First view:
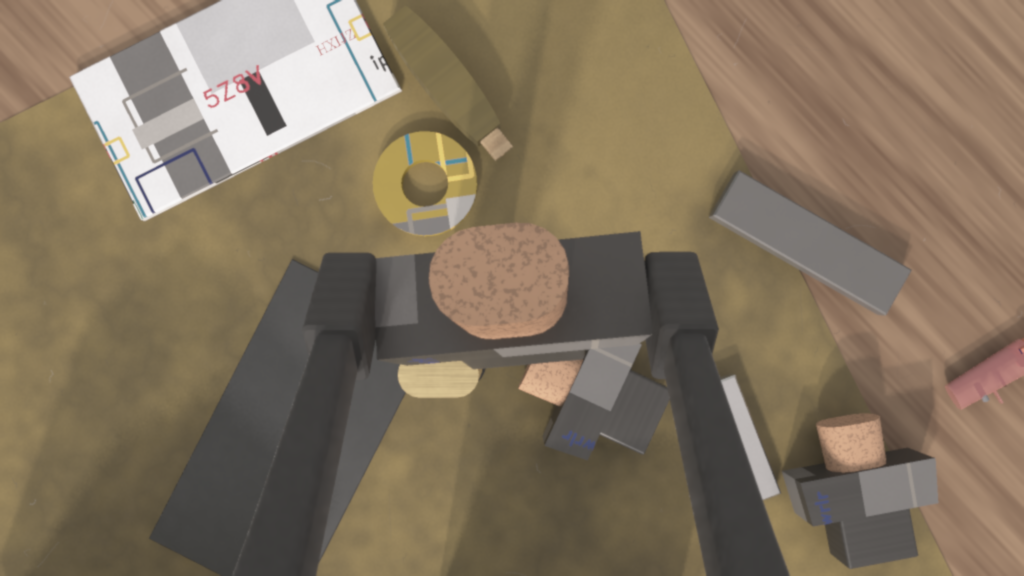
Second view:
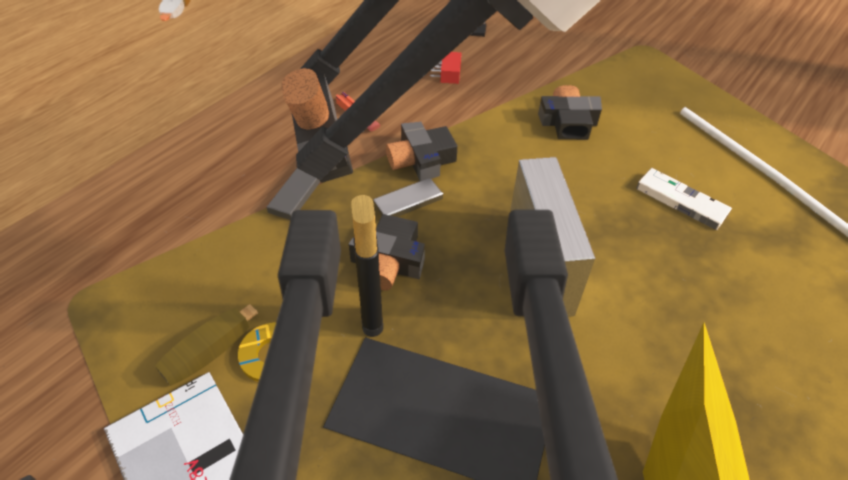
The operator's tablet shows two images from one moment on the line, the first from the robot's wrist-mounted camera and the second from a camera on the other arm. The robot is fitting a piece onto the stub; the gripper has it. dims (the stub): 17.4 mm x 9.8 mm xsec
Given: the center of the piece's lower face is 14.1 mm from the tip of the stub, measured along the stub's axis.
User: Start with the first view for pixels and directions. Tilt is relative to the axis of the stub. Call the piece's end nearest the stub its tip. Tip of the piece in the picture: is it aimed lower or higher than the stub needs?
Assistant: lower
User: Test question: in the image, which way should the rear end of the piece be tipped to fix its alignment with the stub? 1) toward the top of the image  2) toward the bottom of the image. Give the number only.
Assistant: 2
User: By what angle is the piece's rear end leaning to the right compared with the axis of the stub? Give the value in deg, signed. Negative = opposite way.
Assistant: -6
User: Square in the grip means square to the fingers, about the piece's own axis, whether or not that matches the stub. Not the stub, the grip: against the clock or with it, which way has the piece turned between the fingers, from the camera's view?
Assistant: against
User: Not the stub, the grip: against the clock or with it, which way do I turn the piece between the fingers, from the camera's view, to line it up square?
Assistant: with
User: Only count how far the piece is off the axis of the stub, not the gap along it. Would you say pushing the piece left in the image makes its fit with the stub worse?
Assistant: No
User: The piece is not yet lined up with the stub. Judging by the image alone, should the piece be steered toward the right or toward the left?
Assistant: Toward the left
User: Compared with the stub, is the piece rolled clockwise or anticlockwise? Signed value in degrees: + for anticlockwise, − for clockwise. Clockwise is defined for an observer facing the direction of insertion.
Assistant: 5
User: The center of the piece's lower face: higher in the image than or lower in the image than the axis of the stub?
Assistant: higher
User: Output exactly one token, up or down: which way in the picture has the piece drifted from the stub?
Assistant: up
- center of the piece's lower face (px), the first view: (524, 326)
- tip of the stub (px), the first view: (438, 374)
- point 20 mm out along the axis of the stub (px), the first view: (428, 385)
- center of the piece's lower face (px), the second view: (333, 160)
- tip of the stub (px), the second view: (362, 208)
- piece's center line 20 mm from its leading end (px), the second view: (319, 129)
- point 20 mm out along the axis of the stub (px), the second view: (360, 176)
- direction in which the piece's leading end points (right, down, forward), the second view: [0.17, 0.54, 0.82]
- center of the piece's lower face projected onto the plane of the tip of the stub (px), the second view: (336, 182)
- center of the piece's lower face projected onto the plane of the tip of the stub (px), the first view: (522, 323)
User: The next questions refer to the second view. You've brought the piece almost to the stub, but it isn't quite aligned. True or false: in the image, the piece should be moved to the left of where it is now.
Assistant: False
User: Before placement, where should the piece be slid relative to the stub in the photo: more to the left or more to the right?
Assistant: It should be slid more to the right.
